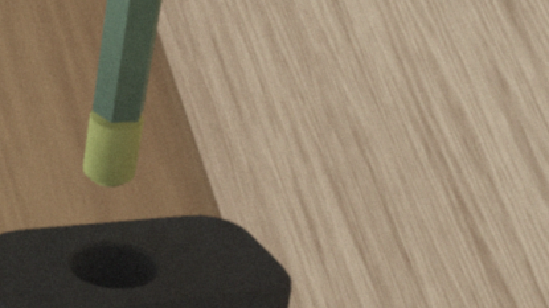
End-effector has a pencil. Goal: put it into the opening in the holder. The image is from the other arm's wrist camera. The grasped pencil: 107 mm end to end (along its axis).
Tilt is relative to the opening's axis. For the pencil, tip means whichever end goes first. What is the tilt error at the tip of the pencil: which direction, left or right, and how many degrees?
Left, 3.4°
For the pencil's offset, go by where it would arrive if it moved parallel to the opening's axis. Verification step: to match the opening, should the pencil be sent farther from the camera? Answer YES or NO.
NO
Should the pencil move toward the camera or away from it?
toward
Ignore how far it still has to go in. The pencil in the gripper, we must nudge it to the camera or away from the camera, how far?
To the camera, 11 mm.
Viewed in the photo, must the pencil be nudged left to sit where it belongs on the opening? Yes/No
No
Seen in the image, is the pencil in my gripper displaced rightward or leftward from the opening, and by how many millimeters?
Leftward, 2 mm
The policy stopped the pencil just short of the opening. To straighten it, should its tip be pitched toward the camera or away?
Its tip should be pitched toward the camera.
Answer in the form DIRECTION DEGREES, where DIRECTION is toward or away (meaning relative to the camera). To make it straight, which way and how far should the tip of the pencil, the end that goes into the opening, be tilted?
toward 10.4
